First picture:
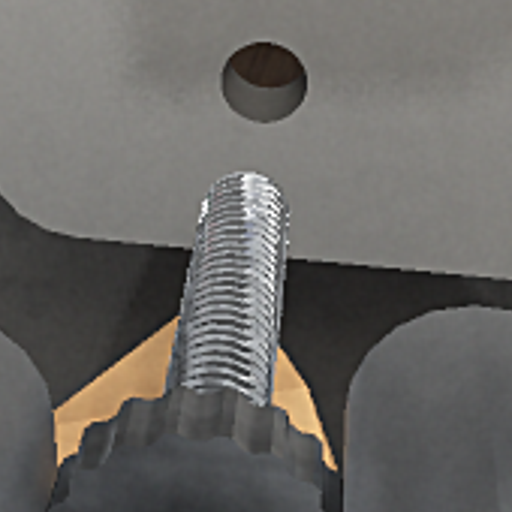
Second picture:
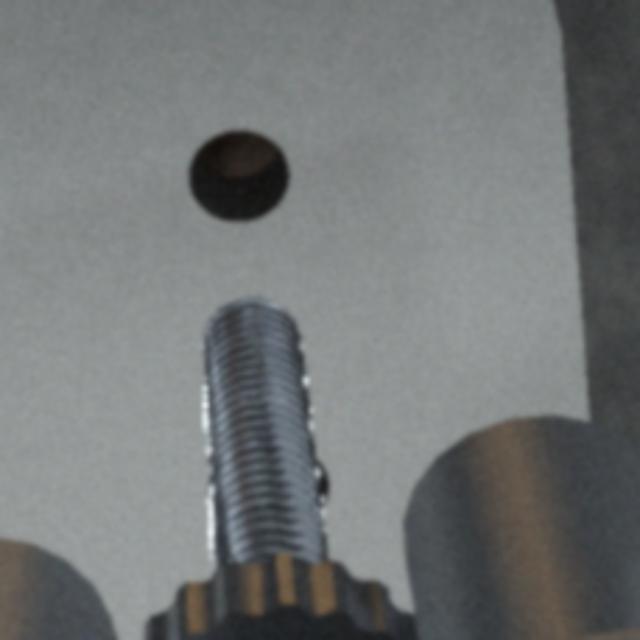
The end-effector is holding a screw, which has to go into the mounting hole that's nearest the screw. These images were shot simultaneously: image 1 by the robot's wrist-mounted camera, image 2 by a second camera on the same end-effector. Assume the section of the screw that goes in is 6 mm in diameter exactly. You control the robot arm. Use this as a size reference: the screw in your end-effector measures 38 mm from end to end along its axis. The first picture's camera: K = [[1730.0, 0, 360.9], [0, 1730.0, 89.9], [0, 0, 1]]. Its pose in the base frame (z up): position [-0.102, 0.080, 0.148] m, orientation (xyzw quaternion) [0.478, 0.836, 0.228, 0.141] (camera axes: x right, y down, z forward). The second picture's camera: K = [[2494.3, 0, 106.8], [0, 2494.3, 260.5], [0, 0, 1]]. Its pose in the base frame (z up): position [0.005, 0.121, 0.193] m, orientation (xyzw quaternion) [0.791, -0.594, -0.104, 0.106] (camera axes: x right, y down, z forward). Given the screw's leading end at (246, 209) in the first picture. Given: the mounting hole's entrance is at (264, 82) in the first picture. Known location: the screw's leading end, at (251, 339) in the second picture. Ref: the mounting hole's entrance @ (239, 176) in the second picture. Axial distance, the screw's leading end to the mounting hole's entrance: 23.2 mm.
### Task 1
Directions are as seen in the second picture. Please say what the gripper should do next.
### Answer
It's lined up and straight, so guide it straight in.
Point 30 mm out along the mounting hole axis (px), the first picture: (239, 255)
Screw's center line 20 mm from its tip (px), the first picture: (223, 363)
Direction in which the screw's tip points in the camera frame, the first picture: [0.00, -0.37, 0.93]
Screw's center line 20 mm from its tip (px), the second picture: (267, 521)
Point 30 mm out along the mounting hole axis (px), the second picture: (256, 396)
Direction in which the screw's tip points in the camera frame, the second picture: [0.01, -0.44, 0.90]
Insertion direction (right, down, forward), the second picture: [0.01, -0.44, 0.90]
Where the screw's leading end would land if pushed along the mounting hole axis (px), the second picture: (238, 176)
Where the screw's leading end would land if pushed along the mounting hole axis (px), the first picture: (264, 83)
